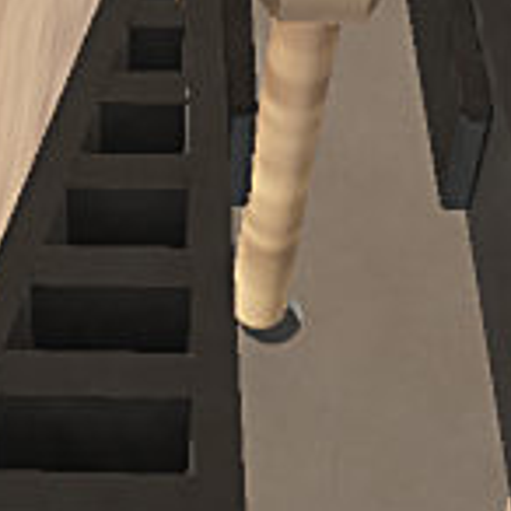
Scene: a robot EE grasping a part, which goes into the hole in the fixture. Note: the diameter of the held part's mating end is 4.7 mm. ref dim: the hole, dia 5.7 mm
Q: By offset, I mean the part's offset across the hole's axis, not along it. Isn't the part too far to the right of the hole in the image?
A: No
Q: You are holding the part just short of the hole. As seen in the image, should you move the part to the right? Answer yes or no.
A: Yes
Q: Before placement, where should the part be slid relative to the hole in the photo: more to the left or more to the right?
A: It should be slid more to the right.
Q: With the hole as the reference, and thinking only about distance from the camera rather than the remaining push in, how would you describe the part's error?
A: Closer to the camera than the target
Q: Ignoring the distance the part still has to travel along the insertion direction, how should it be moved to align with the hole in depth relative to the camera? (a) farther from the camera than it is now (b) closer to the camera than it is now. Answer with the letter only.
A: a
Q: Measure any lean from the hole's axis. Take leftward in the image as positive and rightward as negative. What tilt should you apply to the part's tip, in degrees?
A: -3°
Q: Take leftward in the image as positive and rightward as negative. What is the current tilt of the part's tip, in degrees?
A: 3°
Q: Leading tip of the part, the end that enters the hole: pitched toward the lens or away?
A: Away
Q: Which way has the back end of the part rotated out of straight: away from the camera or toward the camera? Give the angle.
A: Toward the camera, 2°
